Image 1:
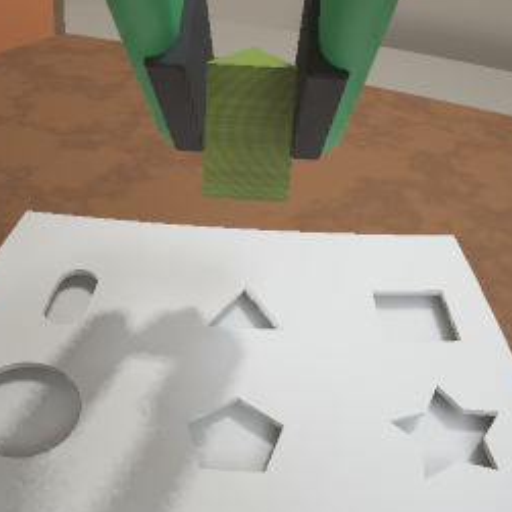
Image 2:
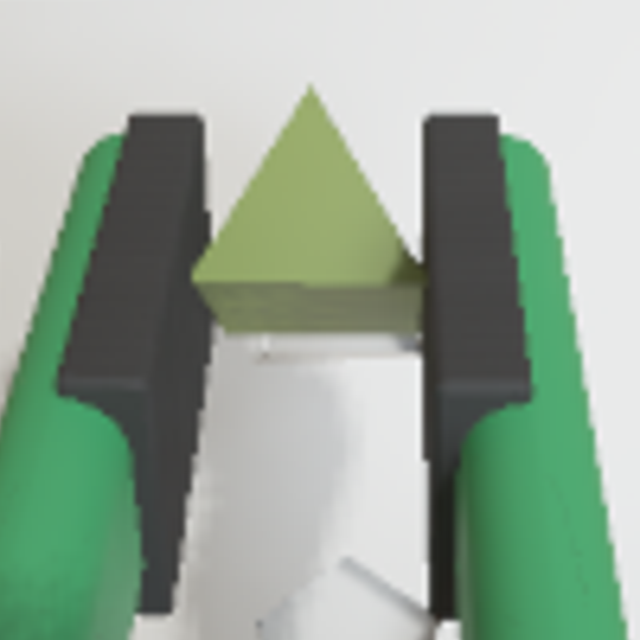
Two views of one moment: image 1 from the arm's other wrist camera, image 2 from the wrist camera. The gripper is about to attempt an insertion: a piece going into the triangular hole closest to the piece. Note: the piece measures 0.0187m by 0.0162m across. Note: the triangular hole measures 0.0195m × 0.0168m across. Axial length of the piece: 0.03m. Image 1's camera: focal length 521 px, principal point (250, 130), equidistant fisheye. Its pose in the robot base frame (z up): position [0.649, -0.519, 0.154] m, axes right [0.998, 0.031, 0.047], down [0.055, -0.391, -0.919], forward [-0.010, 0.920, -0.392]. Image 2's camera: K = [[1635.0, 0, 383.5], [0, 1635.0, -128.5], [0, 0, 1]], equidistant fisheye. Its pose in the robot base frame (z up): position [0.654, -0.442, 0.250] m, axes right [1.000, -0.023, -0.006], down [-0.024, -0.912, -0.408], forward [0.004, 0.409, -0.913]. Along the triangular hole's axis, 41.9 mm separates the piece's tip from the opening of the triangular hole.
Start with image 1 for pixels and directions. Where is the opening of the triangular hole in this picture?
(242, 311)

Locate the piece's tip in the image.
(246, 188)

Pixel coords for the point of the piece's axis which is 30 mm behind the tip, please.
(253, 59)

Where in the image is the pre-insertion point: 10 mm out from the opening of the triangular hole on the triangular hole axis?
(244, 284)

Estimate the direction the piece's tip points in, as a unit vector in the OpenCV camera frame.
[-0.05, 0.92, 0.39]

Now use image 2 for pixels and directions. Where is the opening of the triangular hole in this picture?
(342, 306)

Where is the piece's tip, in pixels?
(324, 281)

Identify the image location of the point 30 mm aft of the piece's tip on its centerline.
(309, 215)

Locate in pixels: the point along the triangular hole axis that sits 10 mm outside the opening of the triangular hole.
(340, 293)

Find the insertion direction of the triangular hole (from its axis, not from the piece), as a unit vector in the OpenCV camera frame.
[0.01, 0.41, 0.91]

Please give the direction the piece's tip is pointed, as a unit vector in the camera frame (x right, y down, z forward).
[0.01, 0.41, 0.91]

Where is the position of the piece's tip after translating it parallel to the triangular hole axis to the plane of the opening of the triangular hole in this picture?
(339, 339)

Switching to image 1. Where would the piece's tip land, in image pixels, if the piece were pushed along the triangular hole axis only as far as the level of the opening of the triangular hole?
(240, 321)

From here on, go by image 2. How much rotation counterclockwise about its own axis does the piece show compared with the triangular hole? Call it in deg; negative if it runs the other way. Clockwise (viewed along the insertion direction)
-1

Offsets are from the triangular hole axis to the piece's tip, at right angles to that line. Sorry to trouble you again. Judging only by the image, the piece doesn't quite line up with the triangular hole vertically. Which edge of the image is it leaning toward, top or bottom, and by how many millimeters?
Bottom, 4.0 mm

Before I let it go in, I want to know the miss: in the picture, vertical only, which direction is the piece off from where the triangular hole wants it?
Down
